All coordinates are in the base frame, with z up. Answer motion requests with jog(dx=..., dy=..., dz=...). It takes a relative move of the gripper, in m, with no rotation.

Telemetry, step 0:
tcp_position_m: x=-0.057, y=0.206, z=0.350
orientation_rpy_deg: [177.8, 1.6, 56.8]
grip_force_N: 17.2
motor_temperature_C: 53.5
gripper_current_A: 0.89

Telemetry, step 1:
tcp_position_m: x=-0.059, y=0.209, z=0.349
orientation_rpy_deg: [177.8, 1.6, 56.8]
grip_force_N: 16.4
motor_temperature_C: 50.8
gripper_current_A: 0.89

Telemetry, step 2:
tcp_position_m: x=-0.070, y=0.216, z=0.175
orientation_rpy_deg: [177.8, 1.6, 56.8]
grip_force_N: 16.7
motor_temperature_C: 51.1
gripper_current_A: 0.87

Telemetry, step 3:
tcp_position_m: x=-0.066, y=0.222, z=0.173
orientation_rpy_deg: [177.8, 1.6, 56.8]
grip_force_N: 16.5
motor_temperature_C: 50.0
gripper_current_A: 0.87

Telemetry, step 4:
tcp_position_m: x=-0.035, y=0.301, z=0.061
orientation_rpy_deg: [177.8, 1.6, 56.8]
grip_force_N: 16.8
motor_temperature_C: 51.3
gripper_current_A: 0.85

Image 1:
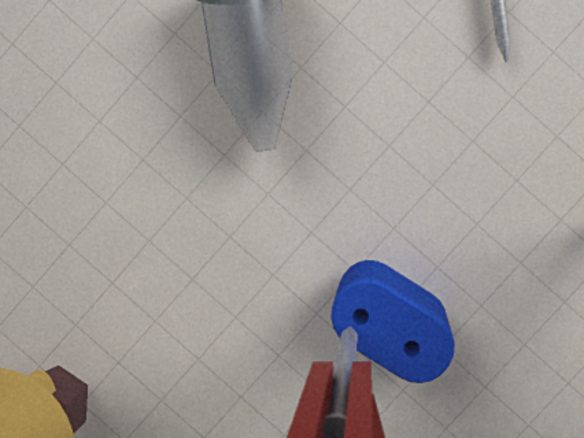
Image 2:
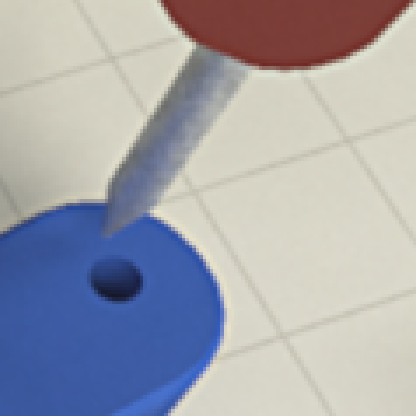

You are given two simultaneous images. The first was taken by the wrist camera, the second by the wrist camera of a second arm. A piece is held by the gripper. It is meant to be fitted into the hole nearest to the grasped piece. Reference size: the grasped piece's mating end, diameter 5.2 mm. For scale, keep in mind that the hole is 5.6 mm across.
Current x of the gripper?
-0.035
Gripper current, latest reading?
0.85 A
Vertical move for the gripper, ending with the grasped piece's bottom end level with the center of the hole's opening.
jog(dx=0.000, dy=0.000, dz=-0.001)
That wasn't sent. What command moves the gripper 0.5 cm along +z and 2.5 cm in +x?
jog(dx=0.025, dy=0.000, dz=0.005)
